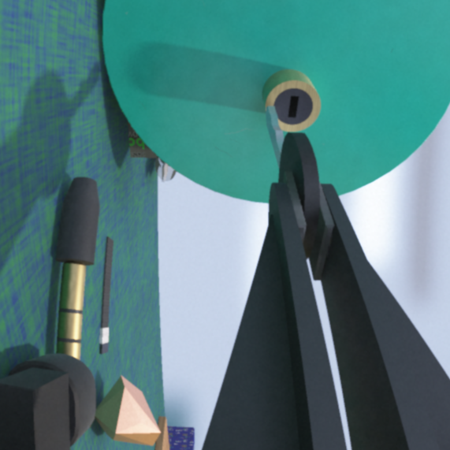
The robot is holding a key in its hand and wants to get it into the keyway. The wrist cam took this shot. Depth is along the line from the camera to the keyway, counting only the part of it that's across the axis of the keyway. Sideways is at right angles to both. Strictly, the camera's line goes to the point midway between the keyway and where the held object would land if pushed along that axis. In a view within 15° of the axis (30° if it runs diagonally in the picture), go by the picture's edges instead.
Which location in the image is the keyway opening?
(293, 106)
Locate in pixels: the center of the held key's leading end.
(269, 110)
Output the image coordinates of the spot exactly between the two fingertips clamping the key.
(296, 198)
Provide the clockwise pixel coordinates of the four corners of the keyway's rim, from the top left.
(290, 95), (299, 96), (295, 117), (287, 117)
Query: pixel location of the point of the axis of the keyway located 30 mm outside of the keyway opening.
(310, 150)
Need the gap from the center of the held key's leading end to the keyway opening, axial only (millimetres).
2.9 mm
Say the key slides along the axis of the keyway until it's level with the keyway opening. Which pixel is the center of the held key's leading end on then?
(268, 107)
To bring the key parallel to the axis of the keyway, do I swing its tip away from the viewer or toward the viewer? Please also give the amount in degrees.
away, 4°
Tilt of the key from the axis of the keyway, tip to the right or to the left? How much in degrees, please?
left, 1°
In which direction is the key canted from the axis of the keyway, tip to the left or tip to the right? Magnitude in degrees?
left, 1°
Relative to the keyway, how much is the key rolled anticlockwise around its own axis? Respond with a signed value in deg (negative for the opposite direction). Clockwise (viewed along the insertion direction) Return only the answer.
2
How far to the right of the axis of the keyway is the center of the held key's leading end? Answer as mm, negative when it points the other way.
-7.8
